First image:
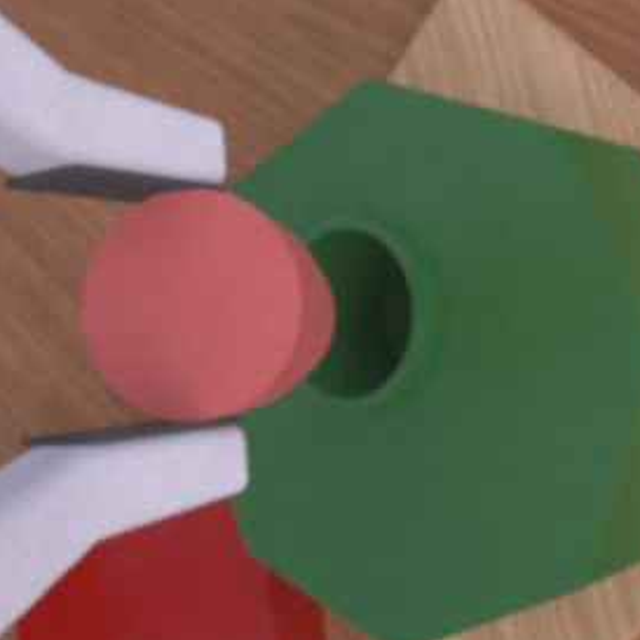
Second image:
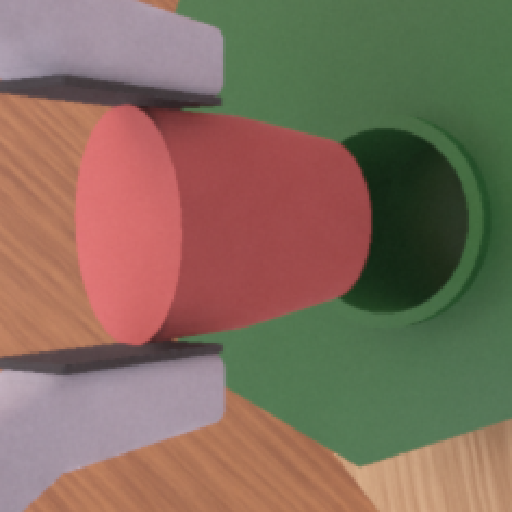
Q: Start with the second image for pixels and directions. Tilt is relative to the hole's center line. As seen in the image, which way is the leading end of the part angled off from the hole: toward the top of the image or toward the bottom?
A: top

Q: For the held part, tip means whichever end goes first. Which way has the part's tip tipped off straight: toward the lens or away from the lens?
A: Toward the lens, by 25.9°.

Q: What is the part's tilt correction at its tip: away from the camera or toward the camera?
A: The tip needs 25.9° away from the camera.

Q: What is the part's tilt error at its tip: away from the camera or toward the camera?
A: The tip is off by 25.9° toward the camera.
